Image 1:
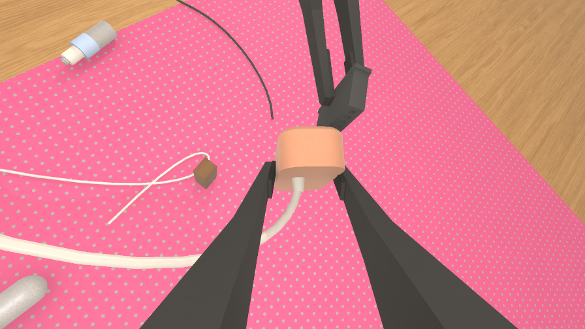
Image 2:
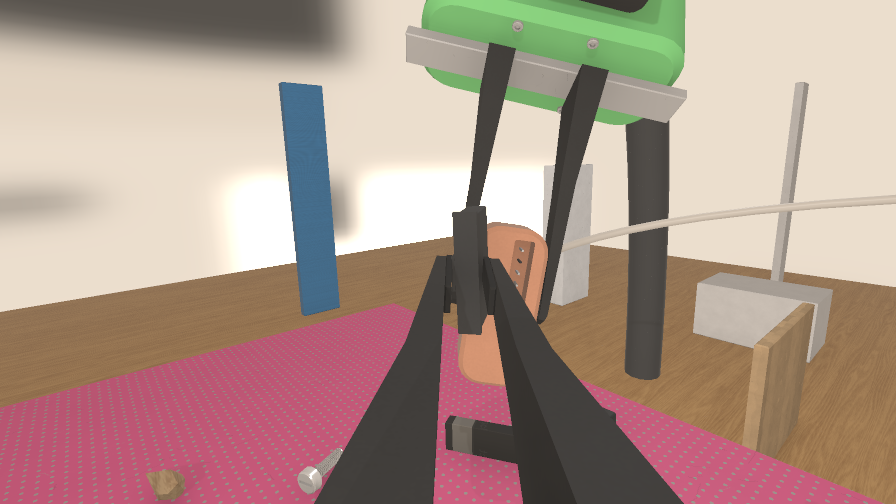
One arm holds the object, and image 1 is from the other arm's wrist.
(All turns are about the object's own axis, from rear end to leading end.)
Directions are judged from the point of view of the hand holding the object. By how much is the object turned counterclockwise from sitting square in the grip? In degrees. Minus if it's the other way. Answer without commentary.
+6
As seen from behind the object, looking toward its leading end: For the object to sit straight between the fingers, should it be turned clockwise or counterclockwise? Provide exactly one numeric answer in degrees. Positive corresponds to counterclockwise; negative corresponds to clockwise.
-6
